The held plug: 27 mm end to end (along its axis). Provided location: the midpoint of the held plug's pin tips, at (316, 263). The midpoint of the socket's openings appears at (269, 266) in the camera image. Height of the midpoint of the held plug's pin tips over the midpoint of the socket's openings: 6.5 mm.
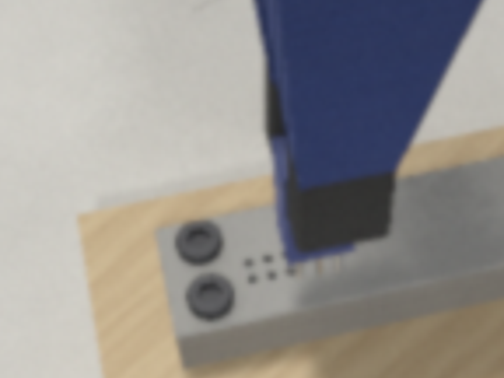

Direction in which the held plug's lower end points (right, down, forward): [-0.02, 0.53, 0.85]
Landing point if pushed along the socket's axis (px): (319, 287)
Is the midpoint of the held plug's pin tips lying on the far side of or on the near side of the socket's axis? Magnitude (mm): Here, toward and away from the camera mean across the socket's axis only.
Near side, 4.1 mm
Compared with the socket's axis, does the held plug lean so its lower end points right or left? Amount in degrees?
Unclear from this view: somewhere between 30° left and 6° right. A closer look or another angle would help.
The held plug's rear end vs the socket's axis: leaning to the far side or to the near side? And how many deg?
Hard to tell from this view: somewhere between 29° to the near side and 7° to the far side. I'd look again from closer, or from another side.
